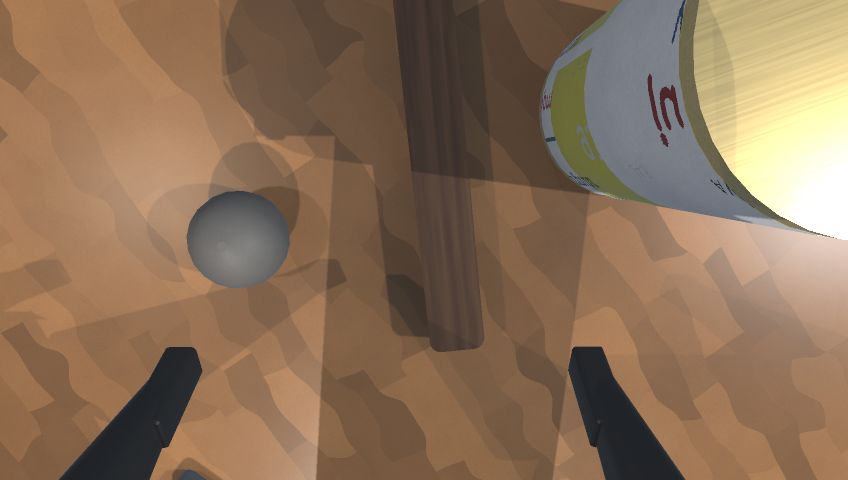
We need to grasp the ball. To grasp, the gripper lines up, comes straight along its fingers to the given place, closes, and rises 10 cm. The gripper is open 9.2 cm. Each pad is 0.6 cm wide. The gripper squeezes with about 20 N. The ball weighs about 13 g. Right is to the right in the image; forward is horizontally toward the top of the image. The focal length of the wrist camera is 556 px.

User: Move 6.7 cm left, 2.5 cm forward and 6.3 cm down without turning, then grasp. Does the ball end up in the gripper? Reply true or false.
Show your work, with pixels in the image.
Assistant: Open fingertips: (78, 230) and (337, 230)
Their height above the table: 1.9 cm
Way in: clear.
The fingers overlap it by 1.7 cm from their tips.
Width at the pads: 3.3 cm
Once gripped, the pads press on it about 10° from head-on.
Weight: about 13 g
Center of mass: (239, 239)
The pads can hold that.
Answer: true
